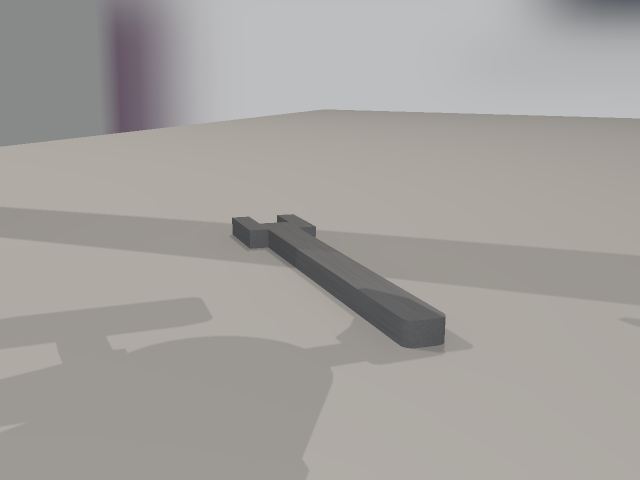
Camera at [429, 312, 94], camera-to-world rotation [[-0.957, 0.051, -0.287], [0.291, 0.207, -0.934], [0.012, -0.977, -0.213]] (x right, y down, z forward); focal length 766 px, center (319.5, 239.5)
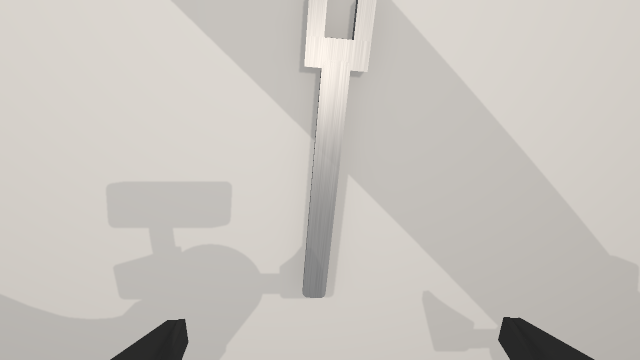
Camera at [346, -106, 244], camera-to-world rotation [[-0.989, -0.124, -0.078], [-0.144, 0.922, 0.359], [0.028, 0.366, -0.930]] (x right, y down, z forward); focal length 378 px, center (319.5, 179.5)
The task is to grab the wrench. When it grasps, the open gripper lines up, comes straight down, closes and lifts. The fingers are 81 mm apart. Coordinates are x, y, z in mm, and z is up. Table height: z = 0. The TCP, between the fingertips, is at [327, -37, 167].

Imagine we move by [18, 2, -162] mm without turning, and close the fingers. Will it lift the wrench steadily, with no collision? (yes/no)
yes

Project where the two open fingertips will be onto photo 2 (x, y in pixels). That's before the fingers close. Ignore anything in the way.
[233, 146] and [357, 147]

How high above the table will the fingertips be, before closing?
5 mm
